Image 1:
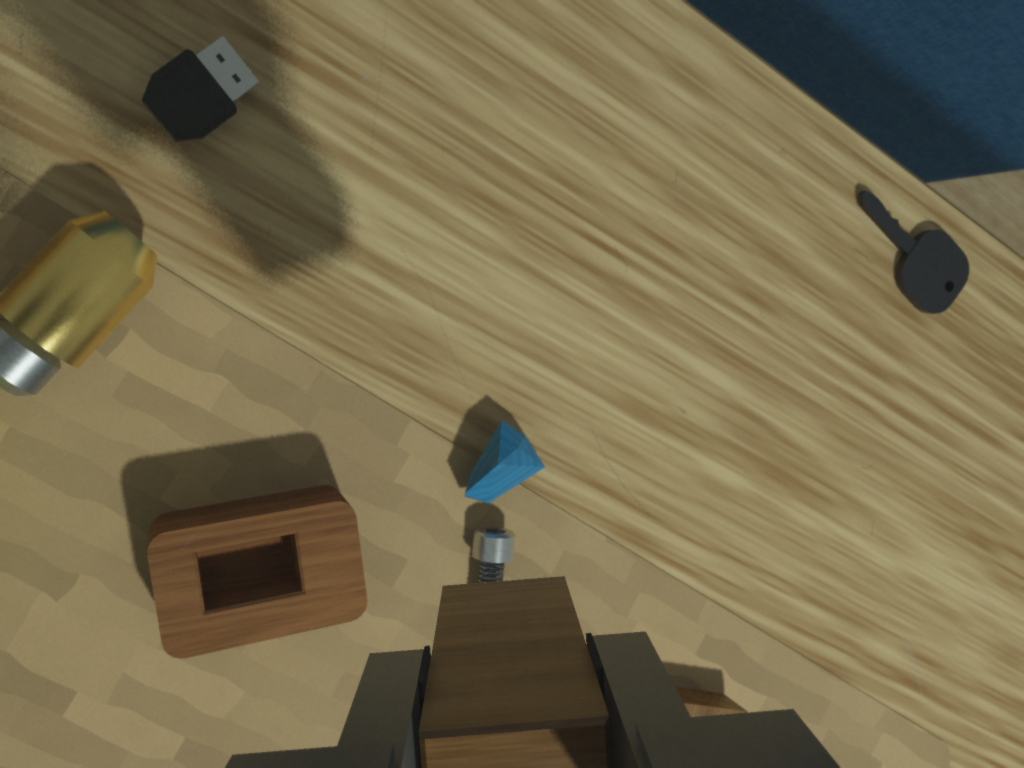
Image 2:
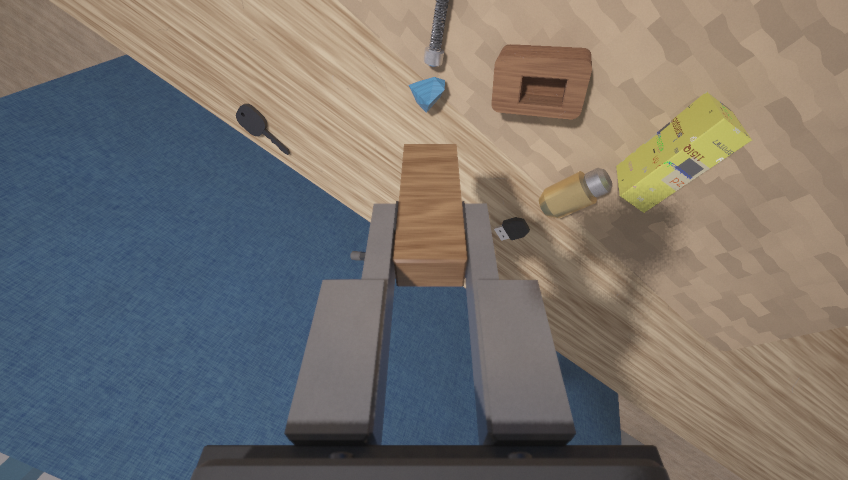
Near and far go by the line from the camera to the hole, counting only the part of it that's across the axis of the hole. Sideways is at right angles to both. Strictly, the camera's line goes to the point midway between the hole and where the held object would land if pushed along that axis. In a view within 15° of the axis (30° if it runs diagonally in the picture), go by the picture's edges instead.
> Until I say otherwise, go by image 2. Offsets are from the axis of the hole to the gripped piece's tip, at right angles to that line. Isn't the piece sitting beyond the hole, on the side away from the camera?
Yes
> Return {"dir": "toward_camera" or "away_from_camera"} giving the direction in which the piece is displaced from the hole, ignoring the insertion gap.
{"dir": "away_from_camera"}
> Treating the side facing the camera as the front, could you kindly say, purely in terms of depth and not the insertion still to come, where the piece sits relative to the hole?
Behind it
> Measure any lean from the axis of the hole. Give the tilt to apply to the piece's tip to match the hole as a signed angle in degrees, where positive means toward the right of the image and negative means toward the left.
+18°
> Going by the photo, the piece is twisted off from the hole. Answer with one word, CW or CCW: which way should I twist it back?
CCW
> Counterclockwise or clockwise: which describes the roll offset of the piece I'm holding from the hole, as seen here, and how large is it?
Clockwise, 3°.
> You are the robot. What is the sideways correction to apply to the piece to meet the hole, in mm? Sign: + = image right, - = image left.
+40.7 mm
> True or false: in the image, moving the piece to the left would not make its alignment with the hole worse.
False
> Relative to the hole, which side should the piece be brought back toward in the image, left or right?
Right
